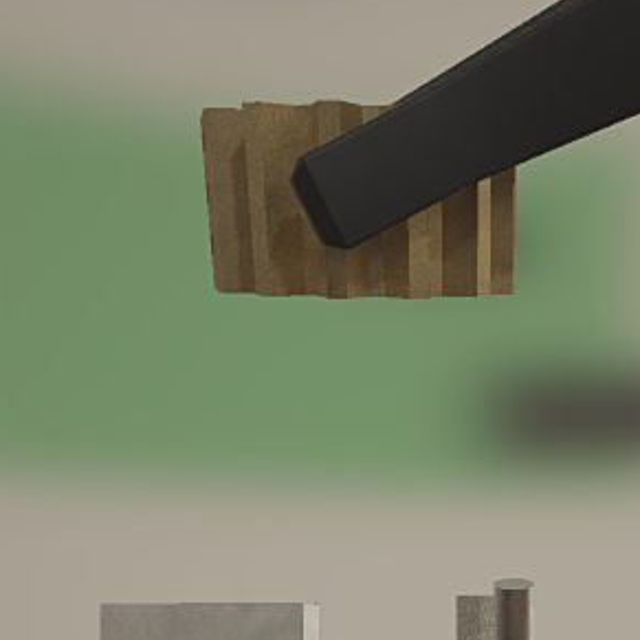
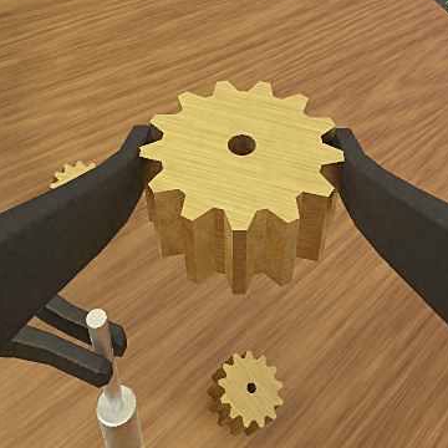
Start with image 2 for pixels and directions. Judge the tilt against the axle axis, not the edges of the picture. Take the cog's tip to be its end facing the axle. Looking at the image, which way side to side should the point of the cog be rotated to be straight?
Left
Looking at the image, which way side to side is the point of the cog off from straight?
Right
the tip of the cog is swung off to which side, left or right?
right
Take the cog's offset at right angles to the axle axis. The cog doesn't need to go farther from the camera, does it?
No, it doesn't.
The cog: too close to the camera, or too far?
Too far
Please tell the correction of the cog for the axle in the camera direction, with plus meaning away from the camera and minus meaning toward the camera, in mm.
-3.5 mm
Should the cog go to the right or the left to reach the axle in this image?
The left
